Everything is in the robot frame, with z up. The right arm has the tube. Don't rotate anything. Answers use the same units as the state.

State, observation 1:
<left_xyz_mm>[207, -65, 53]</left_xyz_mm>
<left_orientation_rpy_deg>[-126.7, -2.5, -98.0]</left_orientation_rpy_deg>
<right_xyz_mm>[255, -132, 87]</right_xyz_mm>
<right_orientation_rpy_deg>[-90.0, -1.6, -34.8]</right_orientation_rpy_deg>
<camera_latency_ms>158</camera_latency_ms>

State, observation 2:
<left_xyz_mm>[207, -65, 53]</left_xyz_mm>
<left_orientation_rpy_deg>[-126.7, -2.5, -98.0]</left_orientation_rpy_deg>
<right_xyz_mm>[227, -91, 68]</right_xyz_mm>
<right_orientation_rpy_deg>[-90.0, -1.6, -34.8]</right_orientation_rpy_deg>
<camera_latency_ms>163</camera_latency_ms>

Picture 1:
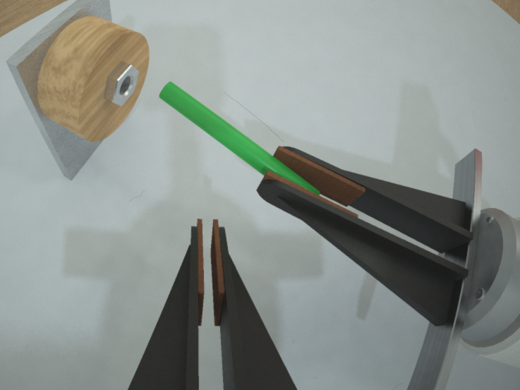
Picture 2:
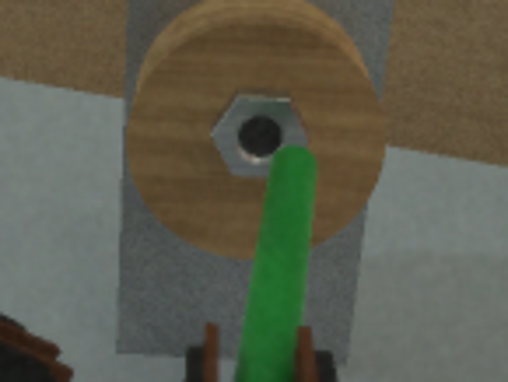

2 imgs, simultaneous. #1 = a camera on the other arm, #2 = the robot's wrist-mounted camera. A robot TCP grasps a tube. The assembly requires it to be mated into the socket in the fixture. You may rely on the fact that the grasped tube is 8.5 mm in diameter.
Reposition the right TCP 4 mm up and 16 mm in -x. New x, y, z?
[211, -91, 72]

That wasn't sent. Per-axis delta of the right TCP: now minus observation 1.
[-28, 41, -19]
